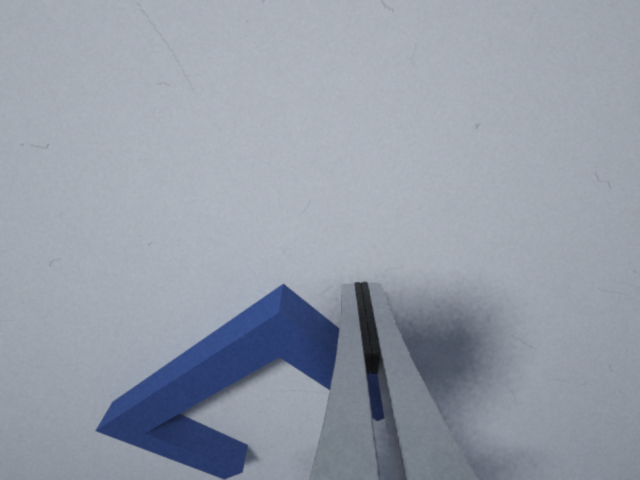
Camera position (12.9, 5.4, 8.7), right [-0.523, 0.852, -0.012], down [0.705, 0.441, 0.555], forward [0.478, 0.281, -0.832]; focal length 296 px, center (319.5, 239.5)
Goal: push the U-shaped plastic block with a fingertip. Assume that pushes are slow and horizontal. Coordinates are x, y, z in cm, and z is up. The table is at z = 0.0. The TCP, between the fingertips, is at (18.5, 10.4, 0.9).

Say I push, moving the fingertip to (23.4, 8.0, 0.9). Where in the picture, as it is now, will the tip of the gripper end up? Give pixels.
(244, 342)

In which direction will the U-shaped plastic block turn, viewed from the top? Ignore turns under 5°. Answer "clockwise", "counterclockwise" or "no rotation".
counterclockwise
